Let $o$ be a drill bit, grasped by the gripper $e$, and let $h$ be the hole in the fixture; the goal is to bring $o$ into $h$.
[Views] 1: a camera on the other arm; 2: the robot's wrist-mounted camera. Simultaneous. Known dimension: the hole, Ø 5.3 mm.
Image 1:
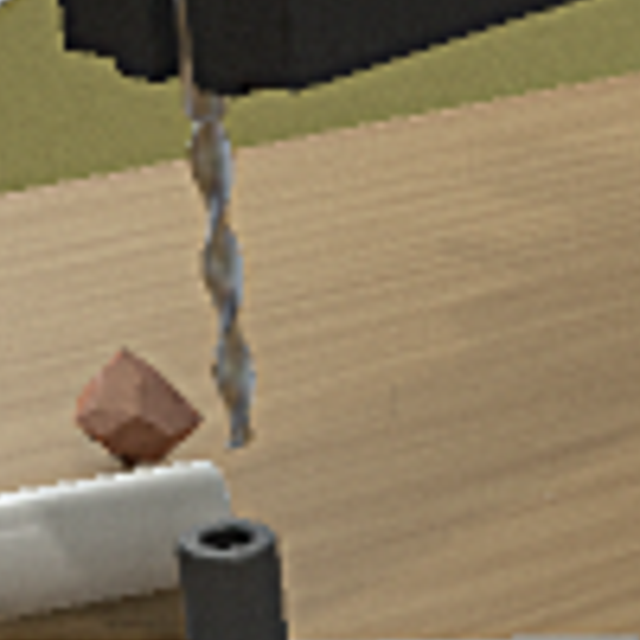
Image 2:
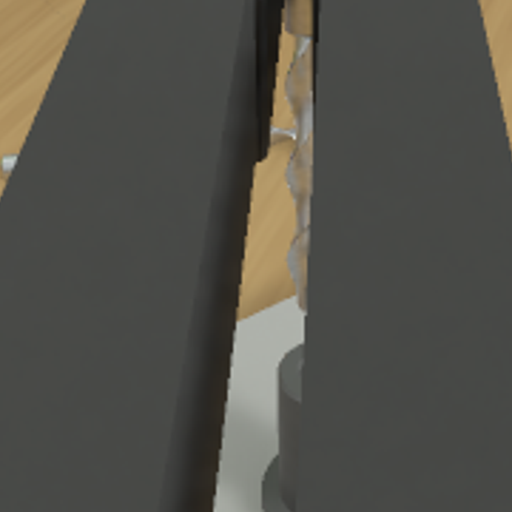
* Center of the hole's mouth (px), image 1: [226, 537]
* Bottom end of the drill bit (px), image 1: [240, 442]
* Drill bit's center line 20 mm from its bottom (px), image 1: [220, 250]
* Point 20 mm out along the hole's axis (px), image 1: [206, 353]
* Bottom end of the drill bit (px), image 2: [305, 299]
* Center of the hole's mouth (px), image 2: [323, 368]
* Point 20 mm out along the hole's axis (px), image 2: [322, 215]
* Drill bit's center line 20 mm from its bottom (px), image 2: [304, 139]
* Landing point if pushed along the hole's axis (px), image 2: [306, 378]
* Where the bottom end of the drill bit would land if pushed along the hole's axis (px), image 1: [250, 536]

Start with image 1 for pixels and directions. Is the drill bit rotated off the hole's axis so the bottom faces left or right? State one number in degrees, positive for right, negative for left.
0.0

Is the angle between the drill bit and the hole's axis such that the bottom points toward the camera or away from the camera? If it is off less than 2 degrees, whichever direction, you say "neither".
neither

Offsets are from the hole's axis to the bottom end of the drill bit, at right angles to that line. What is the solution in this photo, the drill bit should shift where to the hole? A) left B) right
A

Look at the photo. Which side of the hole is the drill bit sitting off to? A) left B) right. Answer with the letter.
B
